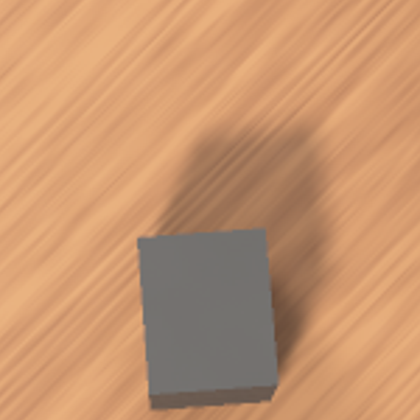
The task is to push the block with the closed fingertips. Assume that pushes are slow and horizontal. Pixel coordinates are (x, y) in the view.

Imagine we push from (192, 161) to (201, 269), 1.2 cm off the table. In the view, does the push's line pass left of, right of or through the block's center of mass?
Through it

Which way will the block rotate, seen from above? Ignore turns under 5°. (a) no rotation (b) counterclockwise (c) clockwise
a
